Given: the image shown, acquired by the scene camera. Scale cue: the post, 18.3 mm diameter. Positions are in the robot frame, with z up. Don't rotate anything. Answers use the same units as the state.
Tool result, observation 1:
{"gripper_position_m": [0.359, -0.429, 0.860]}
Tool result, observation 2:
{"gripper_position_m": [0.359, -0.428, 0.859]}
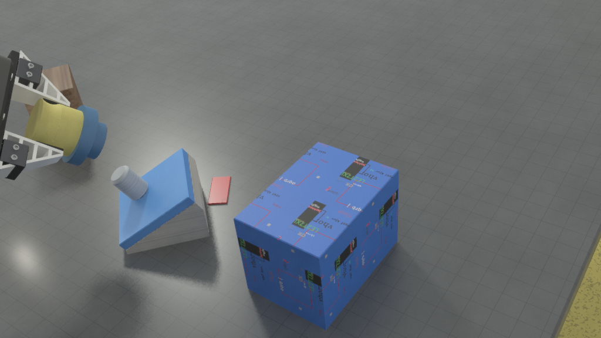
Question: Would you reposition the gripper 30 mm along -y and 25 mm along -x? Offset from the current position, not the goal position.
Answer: [-0.025, -0.030, 0.000]
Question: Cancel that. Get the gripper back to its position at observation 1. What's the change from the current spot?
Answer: [0.000, -0.001, 0.001]
